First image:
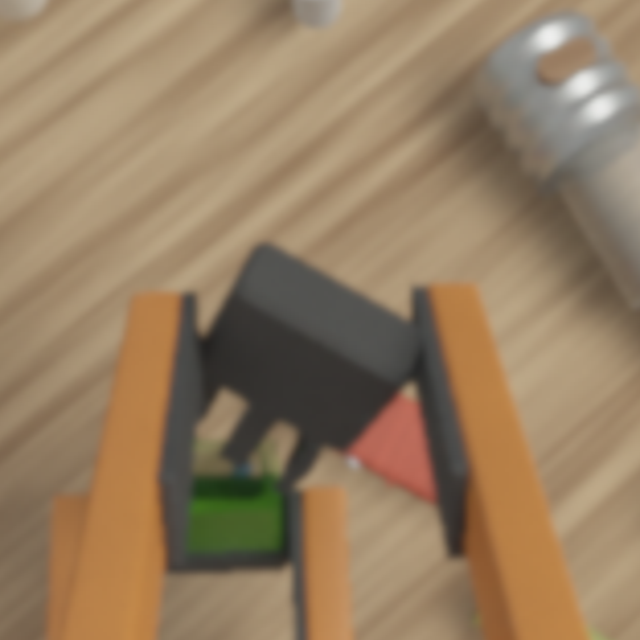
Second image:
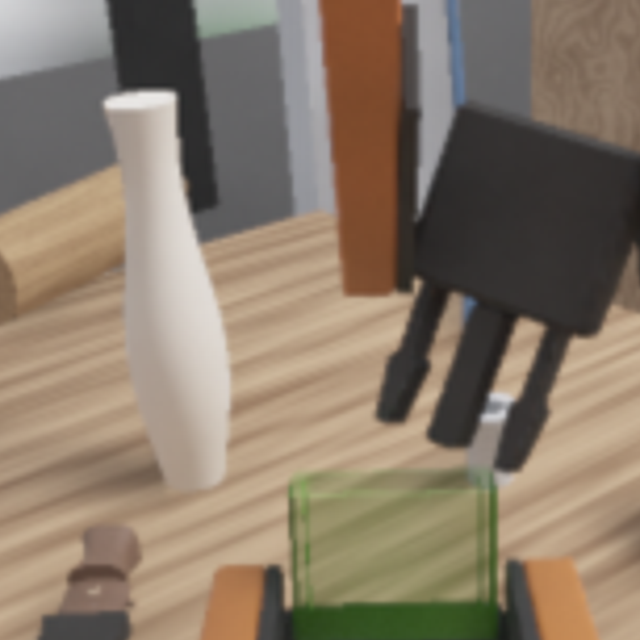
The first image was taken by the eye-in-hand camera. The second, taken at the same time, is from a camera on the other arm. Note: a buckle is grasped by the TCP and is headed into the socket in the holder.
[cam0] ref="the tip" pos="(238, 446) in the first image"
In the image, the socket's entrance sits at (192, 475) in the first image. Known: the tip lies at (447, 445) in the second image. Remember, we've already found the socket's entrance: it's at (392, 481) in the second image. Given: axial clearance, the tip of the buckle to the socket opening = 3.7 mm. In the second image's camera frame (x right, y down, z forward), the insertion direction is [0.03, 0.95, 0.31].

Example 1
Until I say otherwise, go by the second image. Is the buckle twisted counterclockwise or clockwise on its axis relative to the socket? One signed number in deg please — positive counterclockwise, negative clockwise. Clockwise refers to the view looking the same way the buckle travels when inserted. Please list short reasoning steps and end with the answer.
Across its tip, its midline runs from (382, 418) to (514, 473)
Matched to the socket, that would run from (376, 421) to (517, 468)
So it's rolled about 25° clockwise
=> -25

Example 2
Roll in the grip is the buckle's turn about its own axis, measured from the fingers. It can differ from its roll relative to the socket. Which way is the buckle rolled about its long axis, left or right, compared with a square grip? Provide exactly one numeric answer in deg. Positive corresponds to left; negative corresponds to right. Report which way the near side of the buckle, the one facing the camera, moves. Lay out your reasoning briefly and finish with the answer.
Across its tip, its midline runs from (382, 418) to (514, 473)
Square in the fingers, that would run from (376, 421) to (517, 468)
So it's rolled about 24° left
=> 24

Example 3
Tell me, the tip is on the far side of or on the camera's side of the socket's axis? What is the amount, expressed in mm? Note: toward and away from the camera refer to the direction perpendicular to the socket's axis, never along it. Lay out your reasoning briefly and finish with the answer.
The second image: tip at (447, 445), socket at (392, 481)
The first image: tip at (238, 446), socket at (192, 475)
Let g be the gap along the axis, d the offset away from the second image's camera, and s the offset to the right in the second image
s ≈ 6.9 mm
In the second image it looks 4.4 mm out along the axis: 0.96 g + 0.29 d - 0.01 s = 4.4
In the first image it looks 2.4 mm out along the axis: 0.35 g + 0.9 d - 0.26 s = 2.4
Solving: g = 3.7 mm, d = 3.2 mm
=> far side, 3.2 mm

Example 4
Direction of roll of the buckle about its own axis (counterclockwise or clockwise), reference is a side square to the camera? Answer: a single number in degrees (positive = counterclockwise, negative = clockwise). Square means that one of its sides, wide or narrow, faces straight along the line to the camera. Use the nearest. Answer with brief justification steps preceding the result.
Across its tip, its midline runs from (382, 418) to (514, 473)
Square to the camera, that would run from (377, 419) to (518, 470)
So it's rolled about 17° clockwise
=> -17

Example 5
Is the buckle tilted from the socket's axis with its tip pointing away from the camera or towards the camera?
towards

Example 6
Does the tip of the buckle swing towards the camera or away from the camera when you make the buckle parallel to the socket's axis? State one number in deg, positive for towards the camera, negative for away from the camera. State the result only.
-5

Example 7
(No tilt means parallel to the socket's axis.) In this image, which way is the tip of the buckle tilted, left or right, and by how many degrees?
Left, 20 degrees

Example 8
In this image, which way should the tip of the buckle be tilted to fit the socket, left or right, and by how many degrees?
Right, 20 degrees

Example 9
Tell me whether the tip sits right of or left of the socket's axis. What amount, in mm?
right, 6.9 mm
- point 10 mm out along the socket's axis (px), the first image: (185, 450)
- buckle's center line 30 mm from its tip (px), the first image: (309, 345)
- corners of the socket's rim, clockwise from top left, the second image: (305, 475), (477, 470), (483, 488), (302, 493)
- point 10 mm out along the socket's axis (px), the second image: (390, 402)
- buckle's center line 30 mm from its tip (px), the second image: (533, 208)
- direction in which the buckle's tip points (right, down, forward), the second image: [-0.32, 0.92, 0.23]
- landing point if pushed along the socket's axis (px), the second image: (447, 473)
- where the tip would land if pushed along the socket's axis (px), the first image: (239, 455)

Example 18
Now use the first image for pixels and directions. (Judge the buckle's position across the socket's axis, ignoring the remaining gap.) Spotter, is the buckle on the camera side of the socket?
No

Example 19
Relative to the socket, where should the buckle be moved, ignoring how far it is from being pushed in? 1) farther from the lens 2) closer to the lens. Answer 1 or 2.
2
